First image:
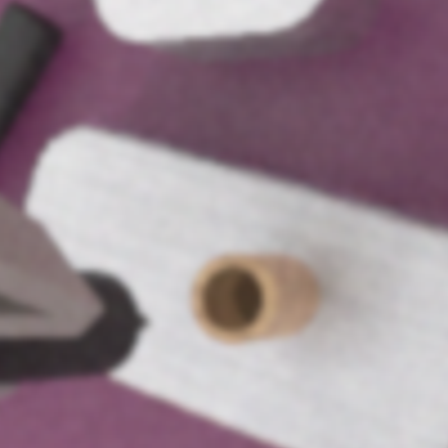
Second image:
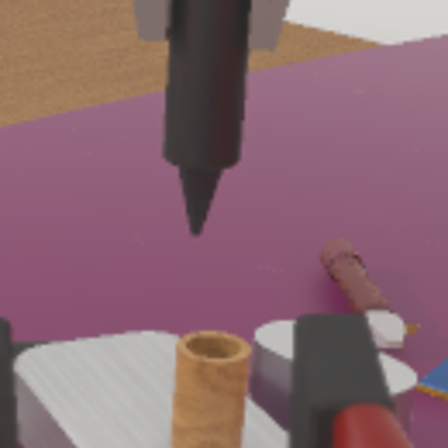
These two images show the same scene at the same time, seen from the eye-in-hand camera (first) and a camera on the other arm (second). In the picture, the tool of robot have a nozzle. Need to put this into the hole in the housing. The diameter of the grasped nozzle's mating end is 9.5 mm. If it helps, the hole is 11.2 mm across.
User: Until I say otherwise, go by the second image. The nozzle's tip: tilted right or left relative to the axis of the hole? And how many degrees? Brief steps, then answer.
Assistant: Tip at (195, 235)
30 mm back along its center line: (206, 86)
If it were straight, that would be at (205, 87)
The difference has a component of 0.2 px right
At about 5.26 px/mm, that's 0.2 / 5.26 = 0.0 mm
Its back end leans asin(0.0 / 30) = 0° that way
Answer: 0°

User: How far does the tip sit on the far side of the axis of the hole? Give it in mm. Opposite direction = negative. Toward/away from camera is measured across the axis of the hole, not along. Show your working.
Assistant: The second image: tip at (195, 235), hole at (213, 346)
The first image: tip at (145, 322), hole at (232, 299)
Let g be the gap along the axis, d the offset away from the second image's camera, and s the offset to the right in the second image
s ≈ -5.3 mm
In the second image it looks 21.6 mm out along the axis: 0.91 g + 0.42 d = 21.6
In the first image it looks 2.6 mm across the axis (down is positive): -0.77 d - 0.64 s = 2.6
Solving: g = 23.3 mm, d = 1.0 mm
Answer: 1.0

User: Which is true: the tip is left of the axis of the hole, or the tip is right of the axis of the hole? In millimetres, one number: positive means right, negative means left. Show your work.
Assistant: Tip at (195, 235), hole at (213, 346)
Gap along the axis ≈ 23.4 mm
Pushed straight in, it lands at (187, 342)
Its miss has a component of 26.1 px left
Scale that way ≈ 4.91 px/mm
Offset = 26.1 / 4.91 = 5.3 mm
Answer: -5.3

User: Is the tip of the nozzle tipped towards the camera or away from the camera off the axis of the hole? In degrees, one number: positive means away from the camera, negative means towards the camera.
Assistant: -2

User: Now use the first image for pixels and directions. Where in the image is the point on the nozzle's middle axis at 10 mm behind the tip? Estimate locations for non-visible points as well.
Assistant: (114, 322)

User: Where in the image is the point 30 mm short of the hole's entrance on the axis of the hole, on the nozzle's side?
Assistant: (154, 304)

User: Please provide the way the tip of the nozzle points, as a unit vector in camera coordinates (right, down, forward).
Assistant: [0.58, -0.03, 0.81]

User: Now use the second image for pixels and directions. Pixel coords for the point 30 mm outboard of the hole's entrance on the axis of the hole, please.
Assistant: (224, 207)

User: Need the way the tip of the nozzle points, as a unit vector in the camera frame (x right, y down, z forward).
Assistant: [-0.06, 0.90, 0.43]

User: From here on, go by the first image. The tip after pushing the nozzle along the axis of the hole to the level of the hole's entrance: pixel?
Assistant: (206, 316)
